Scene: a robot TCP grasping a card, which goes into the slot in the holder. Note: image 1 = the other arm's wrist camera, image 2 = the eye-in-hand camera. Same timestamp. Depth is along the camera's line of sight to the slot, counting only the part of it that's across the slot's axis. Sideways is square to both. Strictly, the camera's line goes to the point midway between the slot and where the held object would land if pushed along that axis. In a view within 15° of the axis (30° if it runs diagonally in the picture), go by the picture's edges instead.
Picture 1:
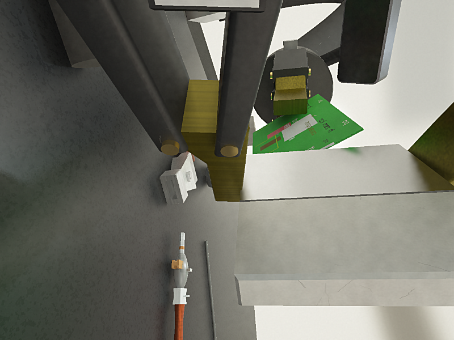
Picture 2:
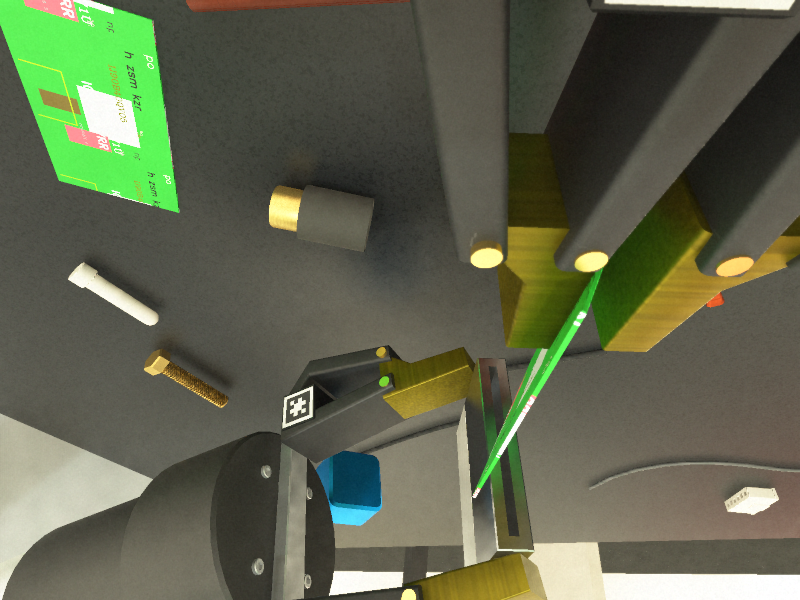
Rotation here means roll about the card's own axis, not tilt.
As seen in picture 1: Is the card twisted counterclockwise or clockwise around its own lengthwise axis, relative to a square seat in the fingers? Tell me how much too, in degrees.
27.5 deg counterclockwise
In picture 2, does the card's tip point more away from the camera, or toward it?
Away
